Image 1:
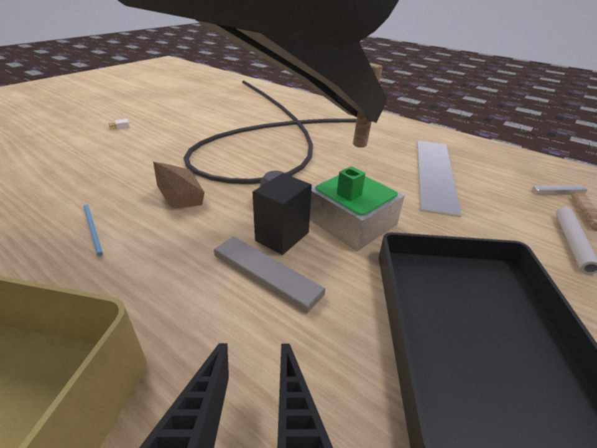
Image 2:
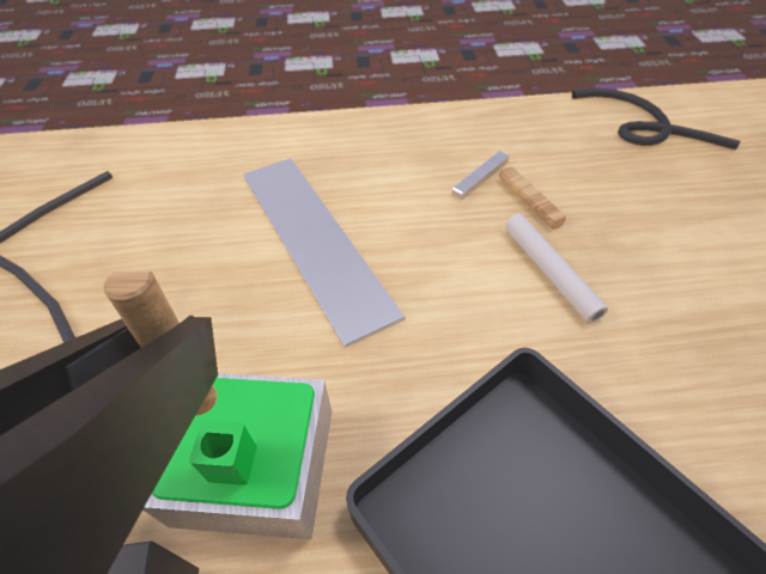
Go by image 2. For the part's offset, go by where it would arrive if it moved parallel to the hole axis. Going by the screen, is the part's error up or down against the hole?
The error is up on the screen.
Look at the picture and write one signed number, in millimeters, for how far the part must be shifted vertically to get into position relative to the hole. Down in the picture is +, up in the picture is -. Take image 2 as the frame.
+5 mm
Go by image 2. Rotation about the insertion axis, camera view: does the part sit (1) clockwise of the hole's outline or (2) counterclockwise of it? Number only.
2
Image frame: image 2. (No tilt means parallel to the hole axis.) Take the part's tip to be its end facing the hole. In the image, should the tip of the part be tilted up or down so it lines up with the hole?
up
